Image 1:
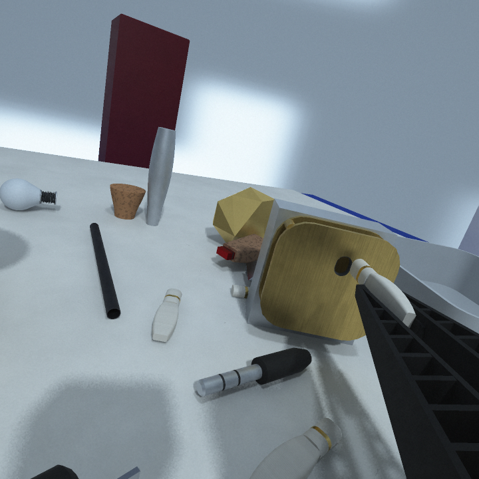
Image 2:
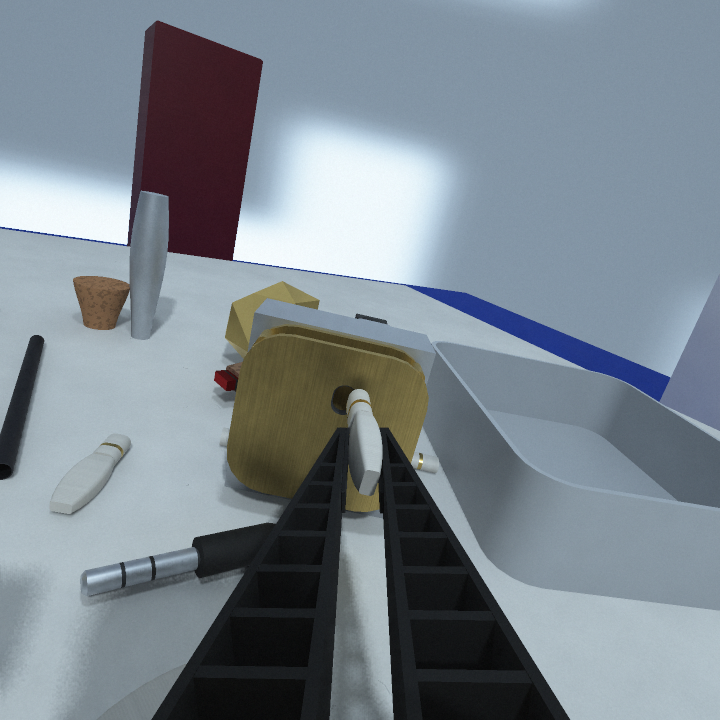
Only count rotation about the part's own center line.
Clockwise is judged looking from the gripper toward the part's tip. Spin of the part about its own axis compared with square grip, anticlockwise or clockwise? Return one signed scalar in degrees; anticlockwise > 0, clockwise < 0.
-15
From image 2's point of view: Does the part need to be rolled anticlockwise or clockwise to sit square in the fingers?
Anticlockwise
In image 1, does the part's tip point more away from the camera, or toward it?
Away
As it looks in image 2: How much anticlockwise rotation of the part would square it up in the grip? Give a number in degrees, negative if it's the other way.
15
